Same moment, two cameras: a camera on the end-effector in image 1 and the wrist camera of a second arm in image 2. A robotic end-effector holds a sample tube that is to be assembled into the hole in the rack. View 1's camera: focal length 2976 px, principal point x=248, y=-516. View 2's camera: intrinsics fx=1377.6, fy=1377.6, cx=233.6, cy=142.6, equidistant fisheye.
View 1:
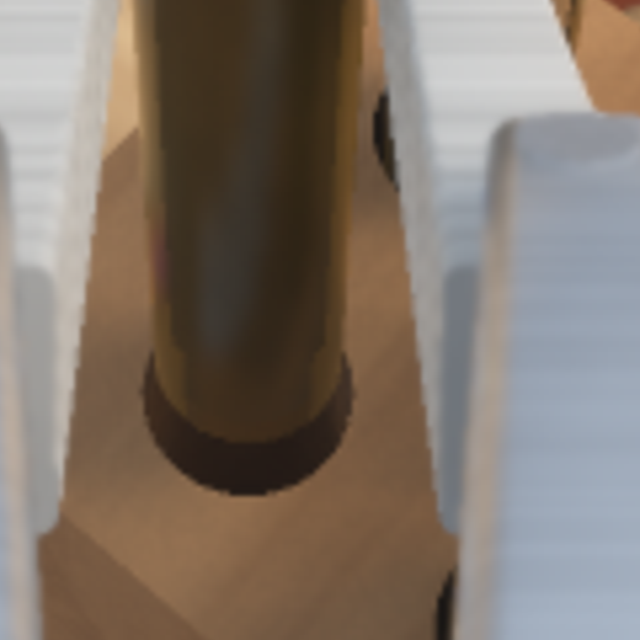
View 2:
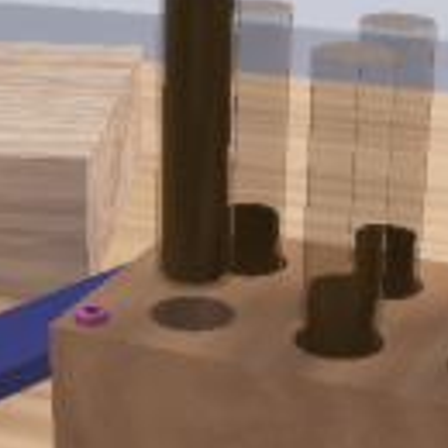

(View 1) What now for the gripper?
It's lined up and straight, so slide it straight in.
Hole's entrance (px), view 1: x=248, y=391
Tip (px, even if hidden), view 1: x=248, y=354
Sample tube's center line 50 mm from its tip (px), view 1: x=248, y=27
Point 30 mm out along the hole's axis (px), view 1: x=248, y=219
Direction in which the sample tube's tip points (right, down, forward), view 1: [0.00, 0.62, 0.78]
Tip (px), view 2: x=193, y=277
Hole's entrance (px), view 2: x=192, y=313
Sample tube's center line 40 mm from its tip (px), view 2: x=197, y=59
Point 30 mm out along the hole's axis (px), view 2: x=195, y=154
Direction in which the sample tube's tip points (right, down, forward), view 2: [-0.03, 0.96, 0.29]
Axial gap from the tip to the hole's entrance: 7.0 mm
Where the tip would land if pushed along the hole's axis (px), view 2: x=193, y=313
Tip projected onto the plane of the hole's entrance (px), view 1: x=248, y=391
